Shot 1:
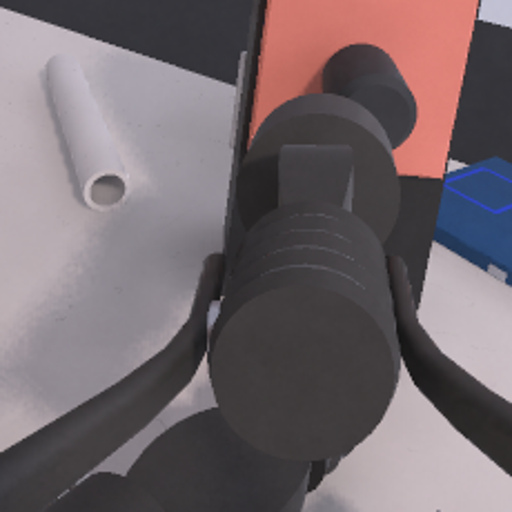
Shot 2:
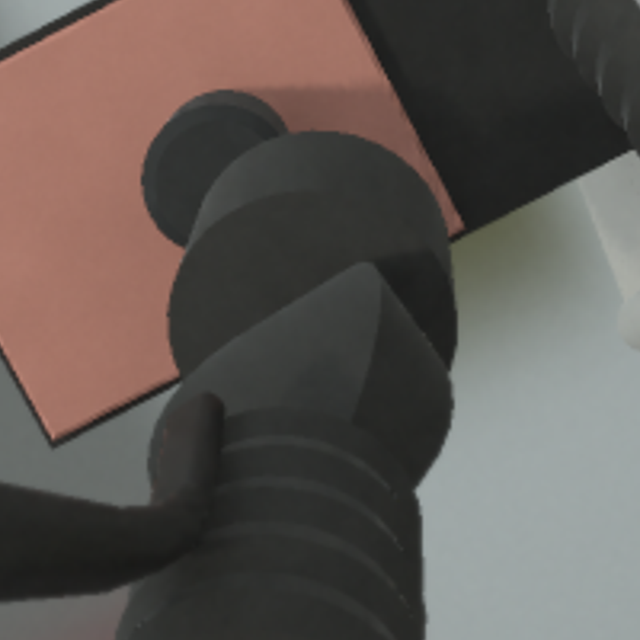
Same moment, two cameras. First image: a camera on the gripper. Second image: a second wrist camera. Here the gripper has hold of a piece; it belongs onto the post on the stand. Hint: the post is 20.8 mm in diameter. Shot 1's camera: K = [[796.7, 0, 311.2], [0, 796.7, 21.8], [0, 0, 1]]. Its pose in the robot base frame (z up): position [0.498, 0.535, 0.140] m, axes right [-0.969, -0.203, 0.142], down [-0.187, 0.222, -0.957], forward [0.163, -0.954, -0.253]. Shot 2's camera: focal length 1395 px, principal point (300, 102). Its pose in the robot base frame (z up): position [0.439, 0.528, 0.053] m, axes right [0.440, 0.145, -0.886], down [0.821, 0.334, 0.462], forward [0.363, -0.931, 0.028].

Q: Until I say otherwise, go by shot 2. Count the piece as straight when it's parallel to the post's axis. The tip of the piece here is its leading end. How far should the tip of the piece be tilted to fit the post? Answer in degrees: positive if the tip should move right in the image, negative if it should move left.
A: -4°
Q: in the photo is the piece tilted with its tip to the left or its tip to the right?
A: right
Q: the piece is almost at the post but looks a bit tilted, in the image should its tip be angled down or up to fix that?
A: its tip should be angled down.
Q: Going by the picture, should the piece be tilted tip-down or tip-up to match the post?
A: tip-down
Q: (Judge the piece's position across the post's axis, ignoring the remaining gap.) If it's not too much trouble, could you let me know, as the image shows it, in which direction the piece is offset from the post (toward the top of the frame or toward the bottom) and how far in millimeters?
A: Toward the bottom of the frame, 7 mm
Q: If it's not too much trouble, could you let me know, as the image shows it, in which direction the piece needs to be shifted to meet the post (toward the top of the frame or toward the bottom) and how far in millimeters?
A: Toward the top of the frame, 7 mm
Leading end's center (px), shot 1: (320, 164)
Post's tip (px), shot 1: (375, 118)
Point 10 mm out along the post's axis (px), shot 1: (382, 135)
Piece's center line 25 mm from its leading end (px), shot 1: (317, 199)
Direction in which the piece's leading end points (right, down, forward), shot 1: [0.04, -0.09, 0.99]
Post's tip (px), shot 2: (218, 183)
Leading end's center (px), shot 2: (321, 251)
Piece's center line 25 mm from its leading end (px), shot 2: (310, 339)
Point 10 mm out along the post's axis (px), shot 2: (214, 194)
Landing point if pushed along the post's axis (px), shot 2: (318, 237)
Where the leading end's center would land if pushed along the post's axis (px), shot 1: (317, 146)
